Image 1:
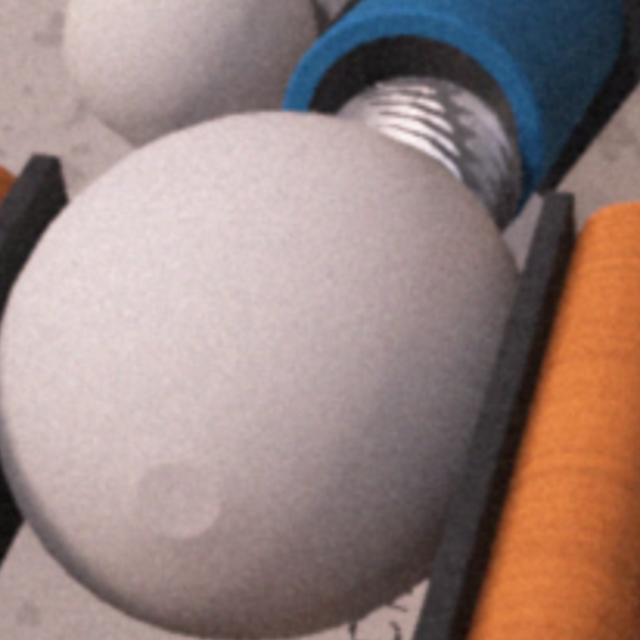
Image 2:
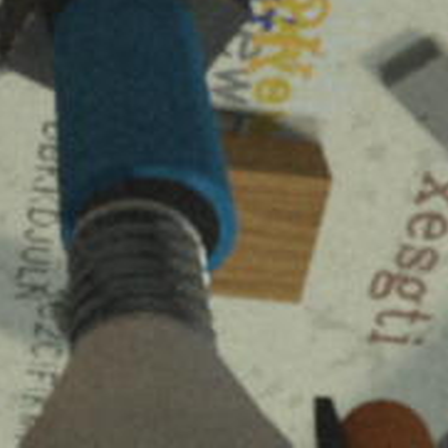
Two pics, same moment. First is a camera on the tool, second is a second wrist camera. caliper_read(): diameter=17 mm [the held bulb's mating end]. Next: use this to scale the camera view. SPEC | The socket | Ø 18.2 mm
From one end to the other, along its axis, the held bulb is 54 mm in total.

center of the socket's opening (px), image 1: (411, 137)
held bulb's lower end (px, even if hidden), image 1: (423, 169)
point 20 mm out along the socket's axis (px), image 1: (336, 227)
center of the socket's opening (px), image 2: (148, 231)
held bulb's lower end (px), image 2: (134, 247)
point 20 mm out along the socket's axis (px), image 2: (166, 377)
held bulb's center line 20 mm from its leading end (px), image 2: (147, 400)
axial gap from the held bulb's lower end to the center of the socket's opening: 0.0036 m
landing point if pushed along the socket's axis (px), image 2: (131, 224)
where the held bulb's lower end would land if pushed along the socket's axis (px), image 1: (435, 154)

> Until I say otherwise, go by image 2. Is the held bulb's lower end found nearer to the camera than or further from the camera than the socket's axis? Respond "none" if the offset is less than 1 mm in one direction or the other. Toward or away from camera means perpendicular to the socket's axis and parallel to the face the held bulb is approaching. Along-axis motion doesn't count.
nearer

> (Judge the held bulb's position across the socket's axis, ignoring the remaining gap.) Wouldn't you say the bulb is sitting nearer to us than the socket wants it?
Yes

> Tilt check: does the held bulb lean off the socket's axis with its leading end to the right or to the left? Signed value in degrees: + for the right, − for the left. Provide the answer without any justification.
1

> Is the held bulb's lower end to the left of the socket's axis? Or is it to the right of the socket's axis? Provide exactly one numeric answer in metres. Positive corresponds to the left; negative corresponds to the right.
0.0020

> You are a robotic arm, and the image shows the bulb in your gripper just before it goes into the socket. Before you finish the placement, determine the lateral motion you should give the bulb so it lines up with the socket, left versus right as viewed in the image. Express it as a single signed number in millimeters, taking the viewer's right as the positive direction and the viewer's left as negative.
+2.0 mm

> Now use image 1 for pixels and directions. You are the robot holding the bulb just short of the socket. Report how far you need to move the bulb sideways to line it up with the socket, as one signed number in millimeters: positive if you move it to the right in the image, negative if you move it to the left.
-1.9 mm
